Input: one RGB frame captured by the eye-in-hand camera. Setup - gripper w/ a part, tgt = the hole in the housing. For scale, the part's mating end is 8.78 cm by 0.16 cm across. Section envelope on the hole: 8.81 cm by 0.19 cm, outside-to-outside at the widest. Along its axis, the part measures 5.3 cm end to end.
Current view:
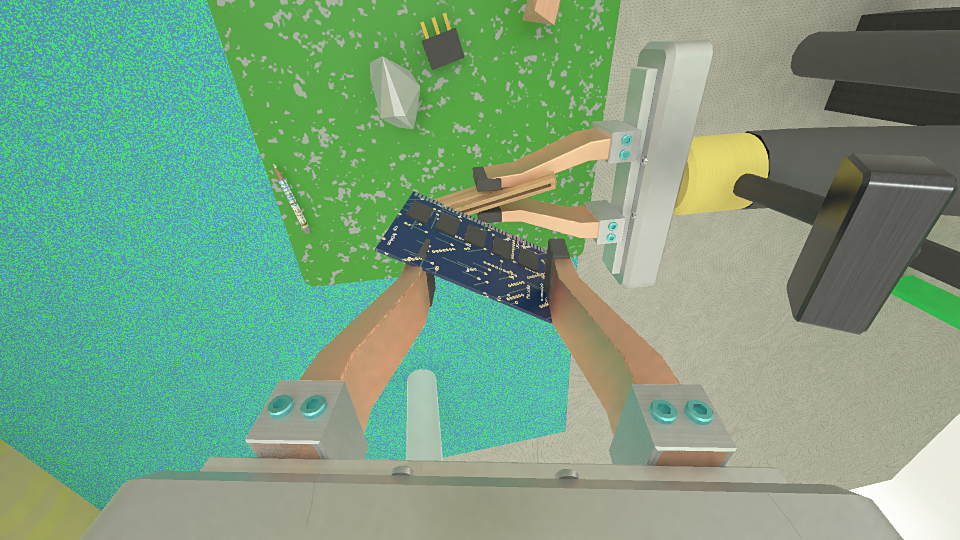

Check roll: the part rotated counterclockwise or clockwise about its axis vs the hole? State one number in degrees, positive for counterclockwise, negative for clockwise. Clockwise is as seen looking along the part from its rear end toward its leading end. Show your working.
Across its leading end, its midline runs from [417, 193] to [564, 258]
Matched to the hole, that would run from [421, 244] to [575, 207]
So it's rolled about 43° clockwise
Final answer: -43

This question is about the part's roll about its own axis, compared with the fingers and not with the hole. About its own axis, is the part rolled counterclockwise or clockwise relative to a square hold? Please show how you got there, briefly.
Across its leading end, its midline runs from [417, 193] to [564, 258]
Square in the fingers, that would run from [414, 223] to [575, 230]
So it's rolled about 24° clockwise
Final answer: clockwise

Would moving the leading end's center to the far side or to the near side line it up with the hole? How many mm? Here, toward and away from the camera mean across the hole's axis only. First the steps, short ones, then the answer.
Leading end at [493, 227], hole at [477, 207]
Gap along the axis ≈ 30.1 mm
Pushed straight in, it lands at [493, 202]
Its miss has a component of 5.5 px to the near side
Scale that way ≈ 1.57 px/mm
Offset = 5.5 / 1.57 = 3.5 mm
Final answer: far side, 3.5 mm

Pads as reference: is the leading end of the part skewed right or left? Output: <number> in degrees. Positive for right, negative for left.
6

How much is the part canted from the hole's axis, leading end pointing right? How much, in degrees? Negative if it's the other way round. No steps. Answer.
5
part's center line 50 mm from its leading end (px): [480, 287]
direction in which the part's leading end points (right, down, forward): [0.13, -0.59, 0.80]
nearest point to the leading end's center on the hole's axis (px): [475, 232]
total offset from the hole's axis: 9.7 mm
